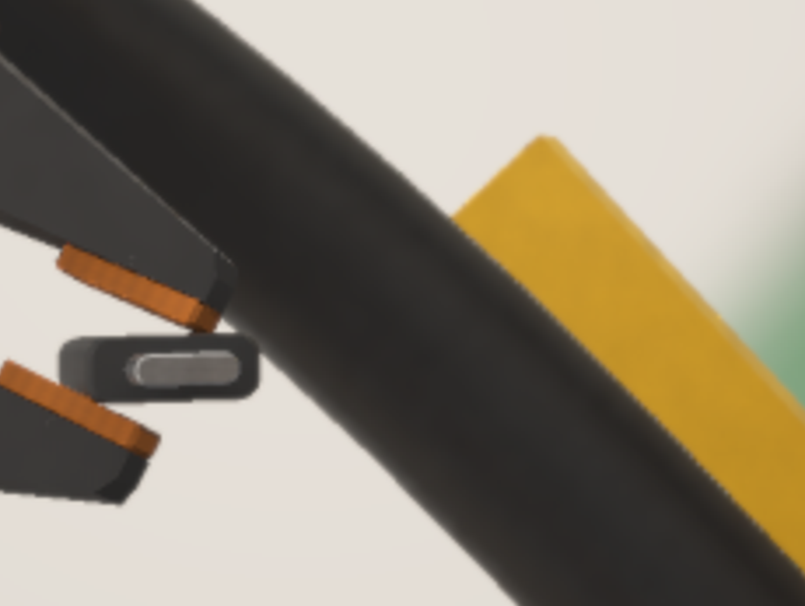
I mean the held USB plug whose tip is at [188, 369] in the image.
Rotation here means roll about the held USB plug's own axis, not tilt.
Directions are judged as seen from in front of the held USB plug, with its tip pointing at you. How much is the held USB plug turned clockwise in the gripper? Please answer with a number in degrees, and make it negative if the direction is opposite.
-28
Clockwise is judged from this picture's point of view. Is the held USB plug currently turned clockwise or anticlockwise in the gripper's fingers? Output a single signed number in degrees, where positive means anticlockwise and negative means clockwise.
28
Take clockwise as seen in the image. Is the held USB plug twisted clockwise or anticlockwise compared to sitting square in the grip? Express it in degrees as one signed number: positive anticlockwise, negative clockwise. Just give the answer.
28
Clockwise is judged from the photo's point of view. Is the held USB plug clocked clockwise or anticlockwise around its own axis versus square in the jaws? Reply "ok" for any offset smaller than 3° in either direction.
Anticlockwise
